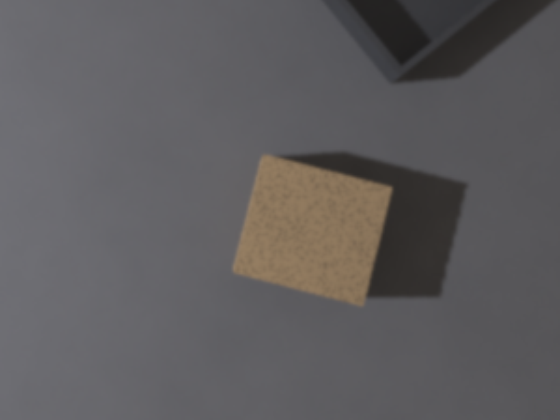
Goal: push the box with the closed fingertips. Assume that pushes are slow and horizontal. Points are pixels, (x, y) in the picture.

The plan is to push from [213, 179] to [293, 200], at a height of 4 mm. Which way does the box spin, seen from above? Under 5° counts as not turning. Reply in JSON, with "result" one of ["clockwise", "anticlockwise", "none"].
{"result": "clockwise"}
